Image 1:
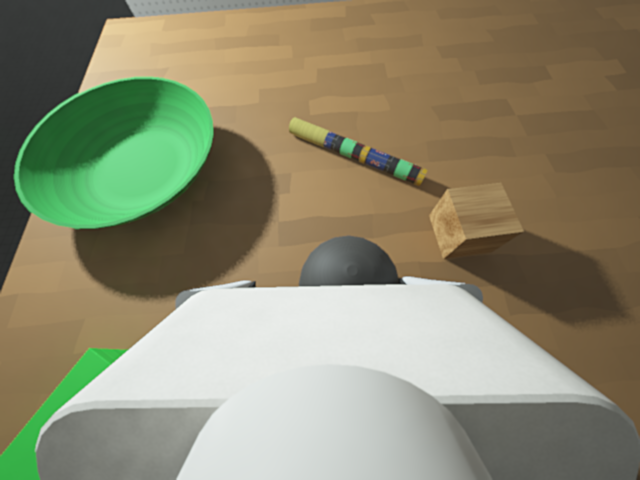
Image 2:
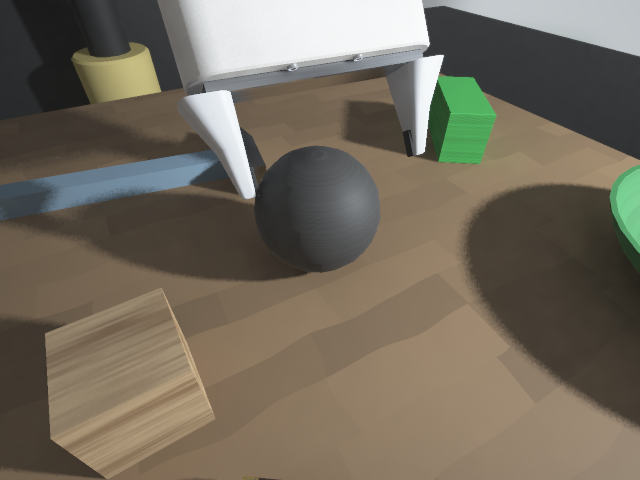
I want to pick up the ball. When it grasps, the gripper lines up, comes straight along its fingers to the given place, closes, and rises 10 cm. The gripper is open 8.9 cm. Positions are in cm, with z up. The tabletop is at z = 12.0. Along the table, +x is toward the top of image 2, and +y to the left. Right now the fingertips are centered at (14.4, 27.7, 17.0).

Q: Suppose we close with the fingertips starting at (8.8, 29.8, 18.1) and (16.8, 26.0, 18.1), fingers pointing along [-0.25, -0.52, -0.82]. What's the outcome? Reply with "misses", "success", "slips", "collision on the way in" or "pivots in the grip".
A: slips
